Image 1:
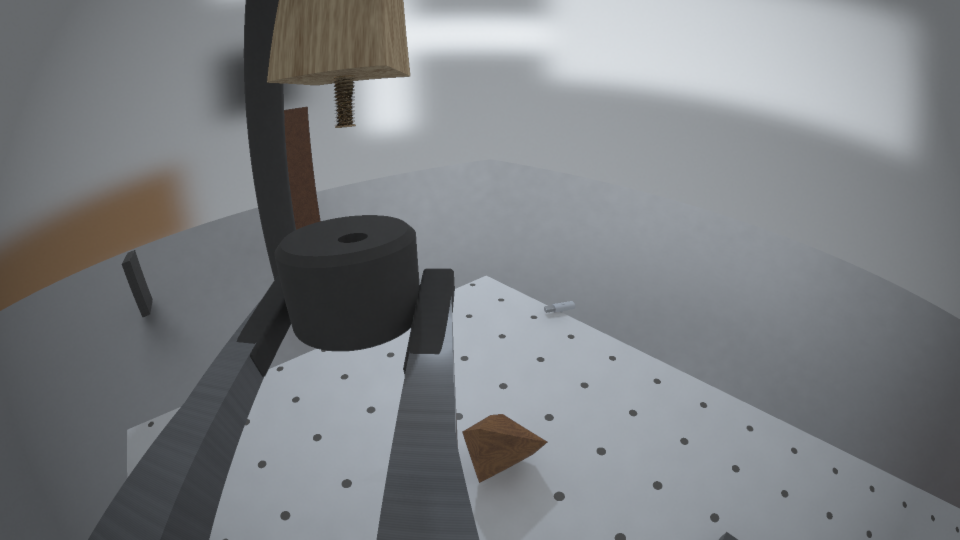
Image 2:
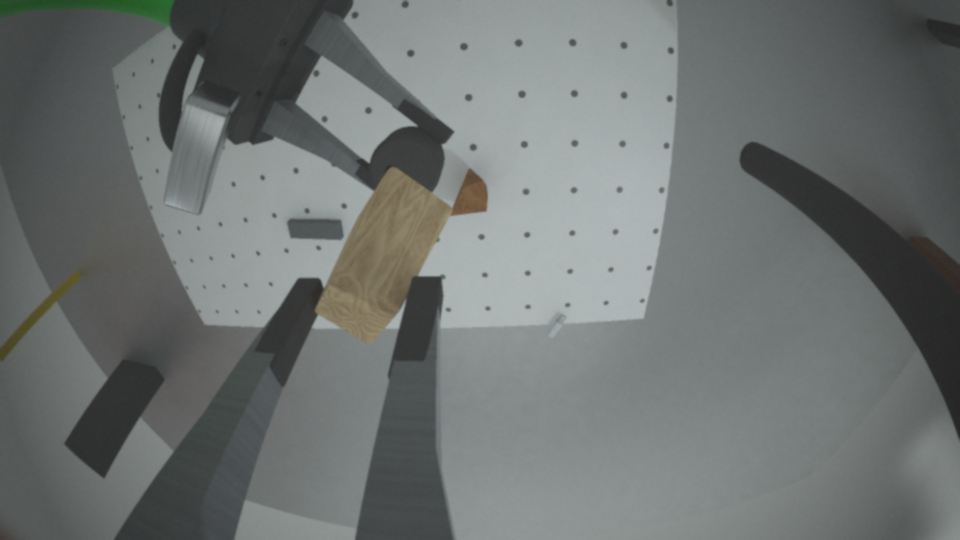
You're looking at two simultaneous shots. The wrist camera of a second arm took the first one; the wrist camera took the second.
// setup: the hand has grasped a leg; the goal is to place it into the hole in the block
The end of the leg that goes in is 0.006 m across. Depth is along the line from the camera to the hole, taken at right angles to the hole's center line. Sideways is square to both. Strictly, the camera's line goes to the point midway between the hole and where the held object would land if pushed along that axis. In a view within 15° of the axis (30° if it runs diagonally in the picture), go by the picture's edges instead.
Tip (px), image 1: (345, 127)
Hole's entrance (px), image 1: (352, 237)
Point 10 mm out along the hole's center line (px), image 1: (348, 197)
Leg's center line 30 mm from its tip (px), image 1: (344, 18)
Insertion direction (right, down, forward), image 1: [0.00, 0.91, 0.41]
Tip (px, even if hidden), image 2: (410, 201)
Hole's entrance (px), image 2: (391, 172)
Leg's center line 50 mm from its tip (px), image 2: (378, 263)
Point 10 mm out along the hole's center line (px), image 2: (387, 179)
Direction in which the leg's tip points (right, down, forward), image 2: [0.04, -0.57, 0.82]
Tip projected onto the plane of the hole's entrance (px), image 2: (419, 180)
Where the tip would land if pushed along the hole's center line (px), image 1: (353, 222)

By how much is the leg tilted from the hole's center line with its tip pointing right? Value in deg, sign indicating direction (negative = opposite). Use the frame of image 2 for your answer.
2

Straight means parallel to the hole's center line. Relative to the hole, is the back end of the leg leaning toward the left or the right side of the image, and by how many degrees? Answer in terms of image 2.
Toward the left side, 2 degrees
